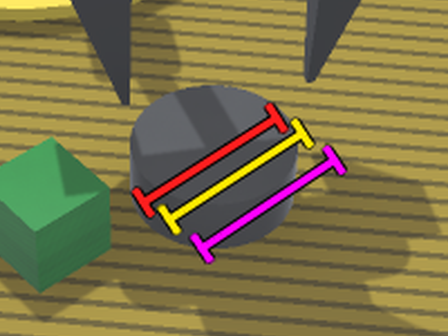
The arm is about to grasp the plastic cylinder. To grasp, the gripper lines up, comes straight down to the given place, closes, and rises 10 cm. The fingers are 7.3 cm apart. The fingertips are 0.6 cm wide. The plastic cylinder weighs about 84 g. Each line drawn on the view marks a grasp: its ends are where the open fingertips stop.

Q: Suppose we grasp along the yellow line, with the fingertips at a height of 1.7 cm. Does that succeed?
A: Yes.
